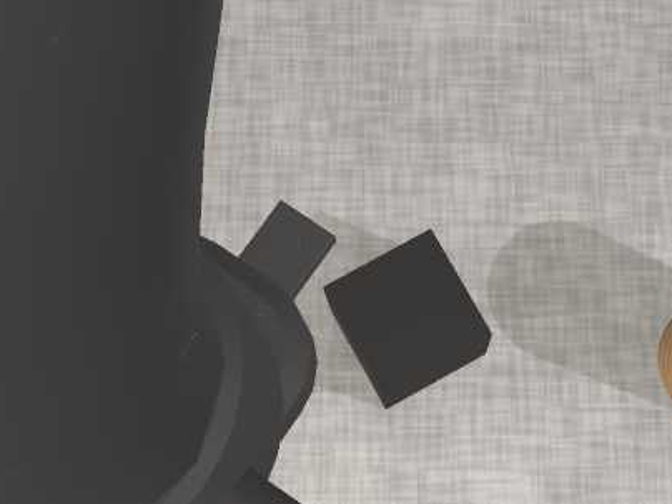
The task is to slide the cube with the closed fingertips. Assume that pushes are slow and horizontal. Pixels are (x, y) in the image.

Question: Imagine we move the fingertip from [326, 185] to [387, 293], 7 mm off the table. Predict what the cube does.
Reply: It slides along with almost no turn.
